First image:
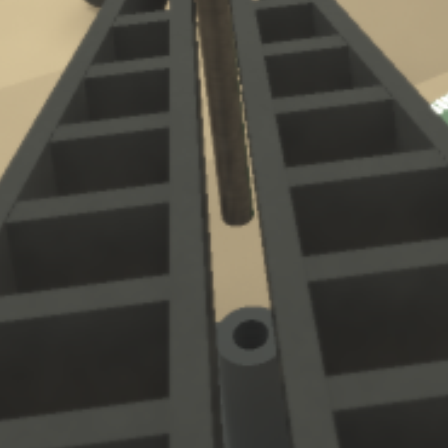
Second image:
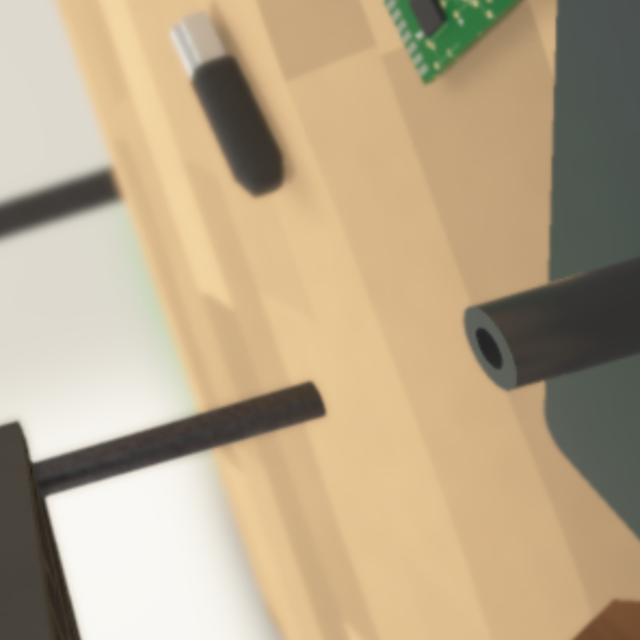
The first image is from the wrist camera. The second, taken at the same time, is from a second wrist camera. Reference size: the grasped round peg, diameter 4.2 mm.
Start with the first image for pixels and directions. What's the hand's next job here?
It's lined up and straight, so guide it straight in.
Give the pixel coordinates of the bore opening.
(250, 334)
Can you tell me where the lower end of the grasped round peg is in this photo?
(237, 214)
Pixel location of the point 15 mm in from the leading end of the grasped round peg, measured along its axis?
(225, 110)
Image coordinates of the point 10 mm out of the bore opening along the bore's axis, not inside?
(243, 271)
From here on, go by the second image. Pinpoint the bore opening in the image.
(489, 348)
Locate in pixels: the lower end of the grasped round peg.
(317, 398)
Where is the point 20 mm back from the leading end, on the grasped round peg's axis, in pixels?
(141, 449)
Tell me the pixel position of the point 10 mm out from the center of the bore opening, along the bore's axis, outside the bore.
(396, 375)
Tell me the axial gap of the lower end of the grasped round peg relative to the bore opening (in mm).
19
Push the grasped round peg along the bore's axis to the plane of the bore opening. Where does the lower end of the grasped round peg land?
(489, 348)
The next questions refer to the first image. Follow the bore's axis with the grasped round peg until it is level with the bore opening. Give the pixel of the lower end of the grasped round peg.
(251, 335)
